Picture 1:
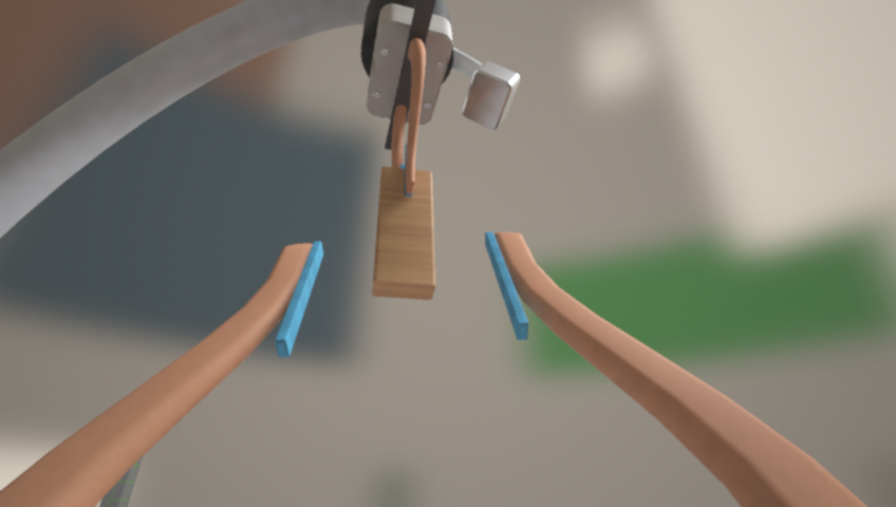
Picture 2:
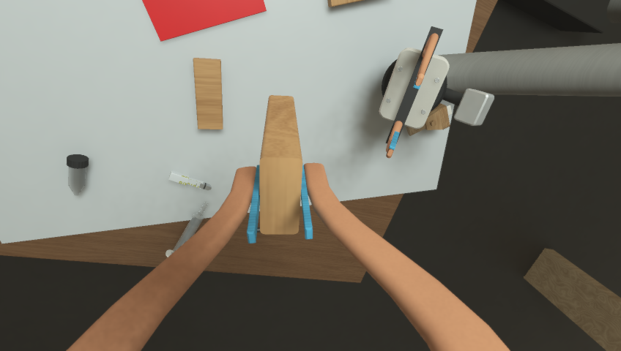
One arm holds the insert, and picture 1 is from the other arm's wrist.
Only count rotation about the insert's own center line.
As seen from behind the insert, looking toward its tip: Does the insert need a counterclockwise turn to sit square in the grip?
yes

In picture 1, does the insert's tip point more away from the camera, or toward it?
toward

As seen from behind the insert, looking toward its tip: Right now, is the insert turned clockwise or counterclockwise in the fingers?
clockwise

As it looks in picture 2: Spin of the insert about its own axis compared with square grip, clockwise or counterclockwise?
clockwise

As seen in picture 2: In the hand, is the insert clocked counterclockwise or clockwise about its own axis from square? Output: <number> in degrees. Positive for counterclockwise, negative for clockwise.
-5
